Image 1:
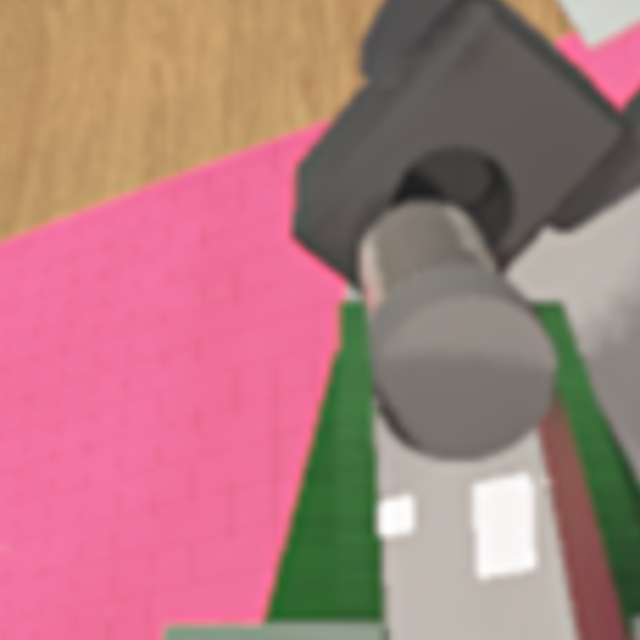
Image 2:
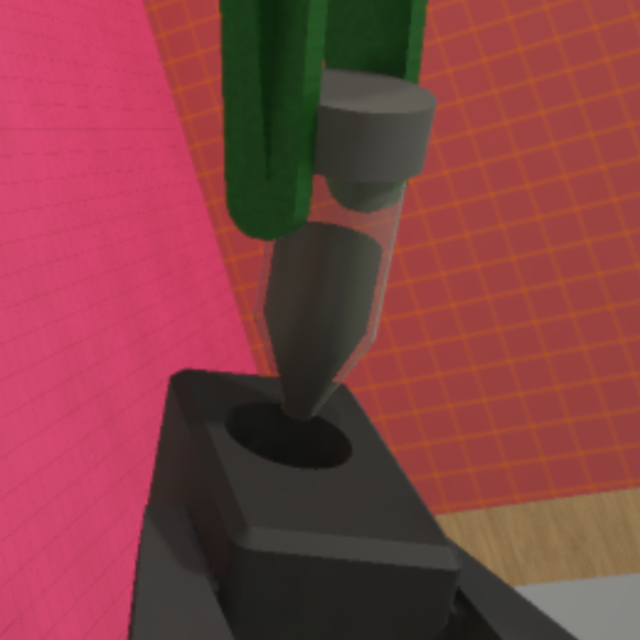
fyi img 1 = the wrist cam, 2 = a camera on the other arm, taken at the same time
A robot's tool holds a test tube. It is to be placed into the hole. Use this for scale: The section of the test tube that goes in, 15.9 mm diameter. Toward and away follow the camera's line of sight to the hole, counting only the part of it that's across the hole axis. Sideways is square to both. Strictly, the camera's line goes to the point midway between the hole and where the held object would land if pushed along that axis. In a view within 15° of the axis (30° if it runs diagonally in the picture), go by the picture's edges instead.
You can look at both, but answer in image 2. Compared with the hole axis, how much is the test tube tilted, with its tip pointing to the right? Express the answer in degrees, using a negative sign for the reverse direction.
1.6
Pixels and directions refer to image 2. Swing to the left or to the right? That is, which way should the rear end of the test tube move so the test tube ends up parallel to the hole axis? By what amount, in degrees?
1.6 degrees right
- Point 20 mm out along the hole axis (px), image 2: [314, 304]
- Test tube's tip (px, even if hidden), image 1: [409, 224]
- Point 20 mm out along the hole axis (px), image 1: [470, 257]
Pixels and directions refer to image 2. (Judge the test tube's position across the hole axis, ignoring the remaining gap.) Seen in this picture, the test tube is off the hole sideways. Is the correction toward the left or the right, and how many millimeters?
Toward the left, 0.8 mm
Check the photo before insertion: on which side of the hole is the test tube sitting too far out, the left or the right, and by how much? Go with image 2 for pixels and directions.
The right, 0.8 mm
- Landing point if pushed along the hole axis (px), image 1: [409, 223]
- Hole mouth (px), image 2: [287, 434]
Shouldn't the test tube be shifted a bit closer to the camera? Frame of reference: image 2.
Yes
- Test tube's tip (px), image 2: [297, 412]
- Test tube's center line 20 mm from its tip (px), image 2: [320, 287]
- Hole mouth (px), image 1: [454, 205]
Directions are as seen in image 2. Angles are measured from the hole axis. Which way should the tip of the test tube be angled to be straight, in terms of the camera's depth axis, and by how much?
Toward the camera, 2.7°
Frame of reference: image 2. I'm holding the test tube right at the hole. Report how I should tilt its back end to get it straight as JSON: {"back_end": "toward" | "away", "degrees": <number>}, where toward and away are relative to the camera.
{"back_end": "away", "degrees": 2.7}
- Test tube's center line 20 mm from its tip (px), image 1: [429, 278]
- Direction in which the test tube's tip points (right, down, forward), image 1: [-0.05, -0.40, 0.92]
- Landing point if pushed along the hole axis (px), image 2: [297, 414]
